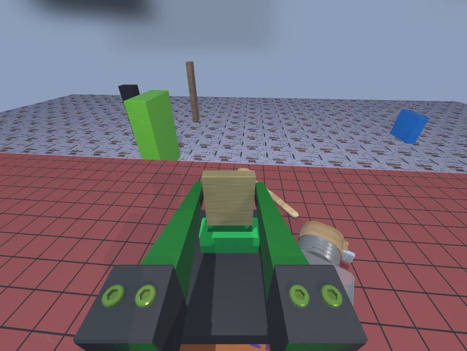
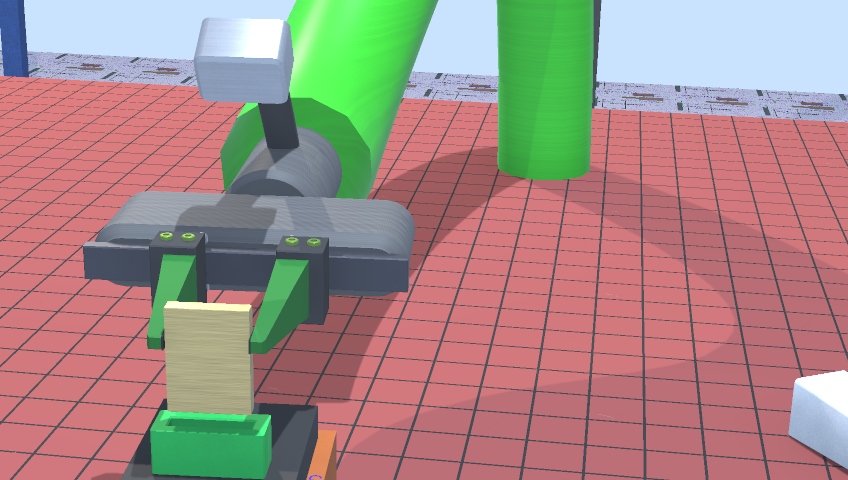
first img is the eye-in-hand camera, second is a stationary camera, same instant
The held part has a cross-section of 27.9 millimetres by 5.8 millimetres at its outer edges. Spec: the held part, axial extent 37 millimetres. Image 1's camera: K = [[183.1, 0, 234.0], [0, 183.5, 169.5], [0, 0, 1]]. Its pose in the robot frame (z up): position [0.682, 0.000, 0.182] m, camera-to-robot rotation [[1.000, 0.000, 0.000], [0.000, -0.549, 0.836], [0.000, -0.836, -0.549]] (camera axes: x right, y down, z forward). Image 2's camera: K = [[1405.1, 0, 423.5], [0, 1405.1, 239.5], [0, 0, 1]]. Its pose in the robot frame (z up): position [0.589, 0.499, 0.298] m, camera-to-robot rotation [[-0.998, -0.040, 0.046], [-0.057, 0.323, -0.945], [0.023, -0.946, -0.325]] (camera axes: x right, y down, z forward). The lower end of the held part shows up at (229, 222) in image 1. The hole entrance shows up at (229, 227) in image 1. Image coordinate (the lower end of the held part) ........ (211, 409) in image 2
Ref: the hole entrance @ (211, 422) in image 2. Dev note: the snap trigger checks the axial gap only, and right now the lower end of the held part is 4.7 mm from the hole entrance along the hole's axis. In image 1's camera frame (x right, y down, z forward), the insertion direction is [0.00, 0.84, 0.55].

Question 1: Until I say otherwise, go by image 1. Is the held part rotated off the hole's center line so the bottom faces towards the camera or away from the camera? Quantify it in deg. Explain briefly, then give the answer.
Bottom at (229, 222)
30 mm back along its center line: (229, 184)
If it were straight, that would be at (229, 184)
The difference has a component of 0.0 px towards the camera
At about 1.13 px/mm, that's 0.0 / 1.13 = 0.0 mm
Its tail end leans asin(0.0 / 30) = 0° that way
Answer: 0 degrees
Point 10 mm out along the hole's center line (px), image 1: (229, 216)
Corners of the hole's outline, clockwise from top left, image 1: (208, 223), (251, 223), (252, 231), (207, 231)
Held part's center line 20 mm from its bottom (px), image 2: (209, 354)
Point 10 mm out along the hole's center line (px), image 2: (210, 395)
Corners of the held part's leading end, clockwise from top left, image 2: (171, 404), (254, 408), (251, 415), (167, 411)
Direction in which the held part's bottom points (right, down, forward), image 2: [-0.02, 0.95, 0.32]
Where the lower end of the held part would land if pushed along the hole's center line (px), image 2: (211, 422)
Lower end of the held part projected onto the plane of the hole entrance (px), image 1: (229, 227)
